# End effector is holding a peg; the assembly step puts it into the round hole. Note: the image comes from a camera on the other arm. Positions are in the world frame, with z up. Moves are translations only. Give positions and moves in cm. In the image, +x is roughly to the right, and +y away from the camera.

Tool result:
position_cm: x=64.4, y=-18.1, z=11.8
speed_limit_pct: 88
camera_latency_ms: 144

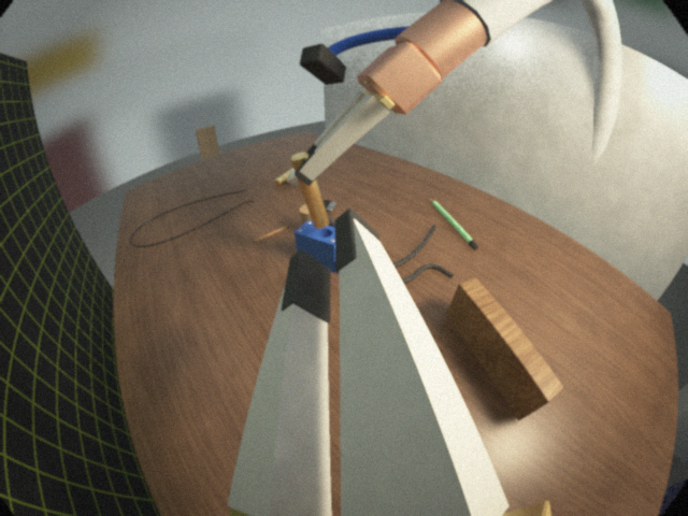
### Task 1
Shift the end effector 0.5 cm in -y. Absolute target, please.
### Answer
x=64.4, y=-18.6, z=11.8
